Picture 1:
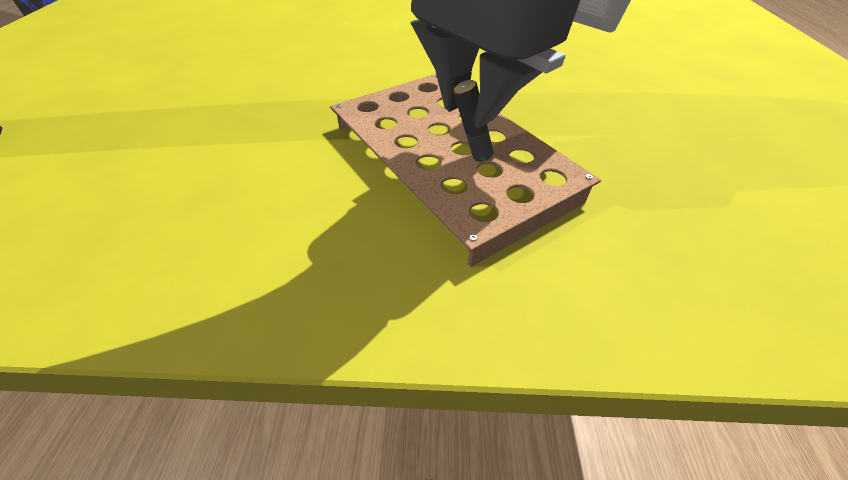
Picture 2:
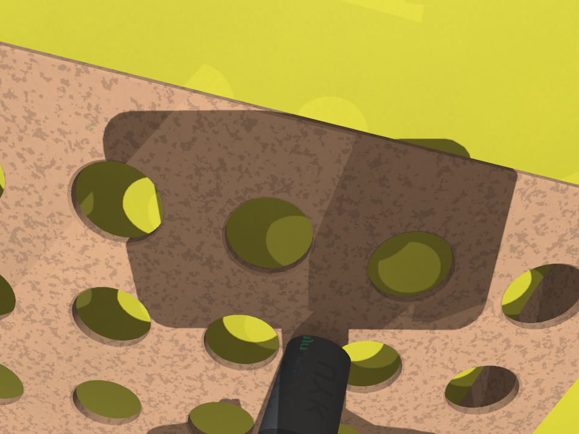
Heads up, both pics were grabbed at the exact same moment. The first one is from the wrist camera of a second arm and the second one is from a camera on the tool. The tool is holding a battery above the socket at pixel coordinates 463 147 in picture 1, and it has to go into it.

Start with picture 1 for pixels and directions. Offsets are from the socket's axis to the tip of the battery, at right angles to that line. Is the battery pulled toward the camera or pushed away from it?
pulled
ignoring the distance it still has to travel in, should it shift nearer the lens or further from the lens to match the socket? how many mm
further from the lens, 9.4 mm
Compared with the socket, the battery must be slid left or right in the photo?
Left
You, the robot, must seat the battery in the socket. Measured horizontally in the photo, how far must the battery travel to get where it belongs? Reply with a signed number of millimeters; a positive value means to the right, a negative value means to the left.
-14.3 mm
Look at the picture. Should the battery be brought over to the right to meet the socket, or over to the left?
left
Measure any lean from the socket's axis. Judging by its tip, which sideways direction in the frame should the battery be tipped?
Left
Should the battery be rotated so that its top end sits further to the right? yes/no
yes
